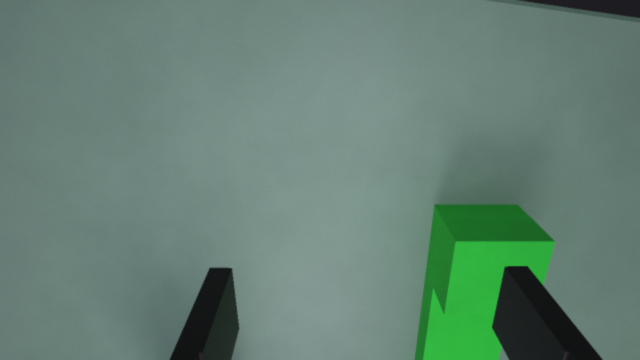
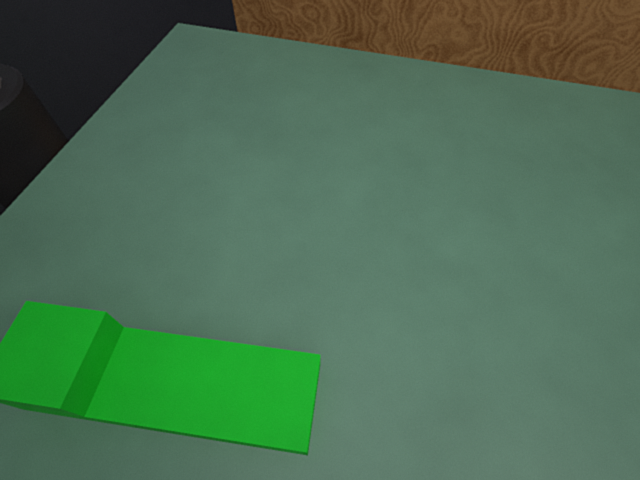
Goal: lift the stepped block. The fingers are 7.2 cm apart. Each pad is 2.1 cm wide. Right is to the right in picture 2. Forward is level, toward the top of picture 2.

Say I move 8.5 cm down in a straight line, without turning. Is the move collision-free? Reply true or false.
true
